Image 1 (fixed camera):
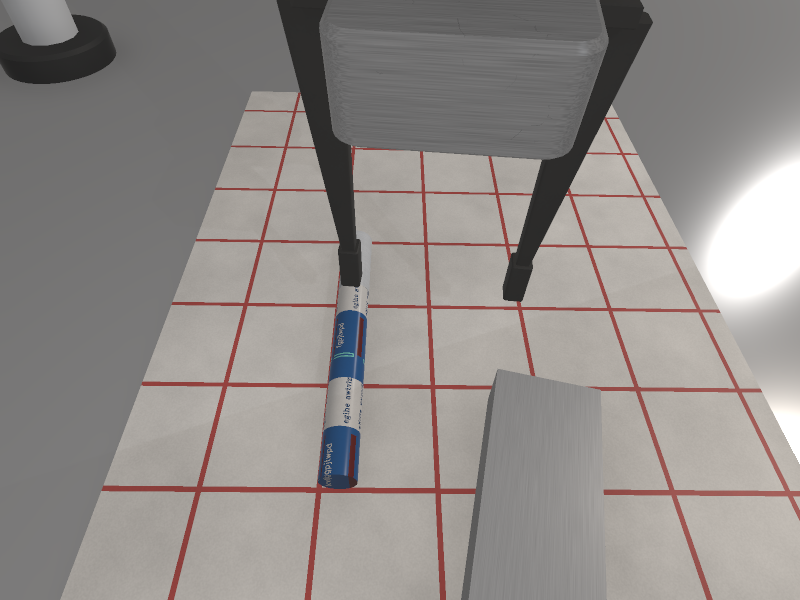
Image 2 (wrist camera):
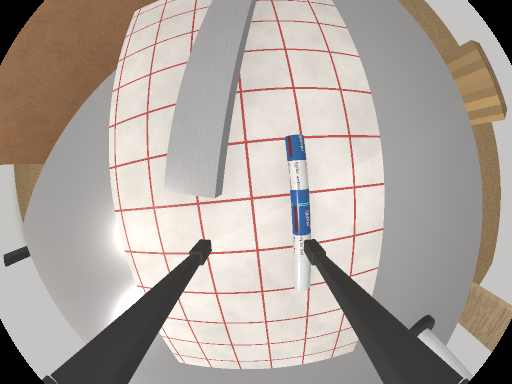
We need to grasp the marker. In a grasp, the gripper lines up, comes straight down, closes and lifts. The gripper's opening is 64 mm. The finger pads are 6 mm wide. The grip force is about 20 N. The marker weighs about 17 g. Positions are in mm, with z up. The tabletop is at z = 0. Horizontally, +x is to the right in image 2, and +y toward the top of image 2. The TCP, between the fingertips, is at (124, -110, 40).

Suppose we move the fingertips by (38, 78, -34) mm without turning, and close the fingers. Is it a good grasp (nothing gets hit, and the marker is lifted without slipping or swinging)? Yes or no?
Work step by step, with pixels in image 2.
Open fingertips: (265, 138) and (337, 142)
Their height above the table: 6 mm
Way in: clear.
The fingers overlap it by 10 mm from their tips.
Width at the pads: 15 mm
Once gripped, the pads press on it head-on.
Weight: about 17 g
Center of mass: (301, 219), 69 mm horizontally from the middle of where it's gripped
The pads can hold that.
Answer: Yes
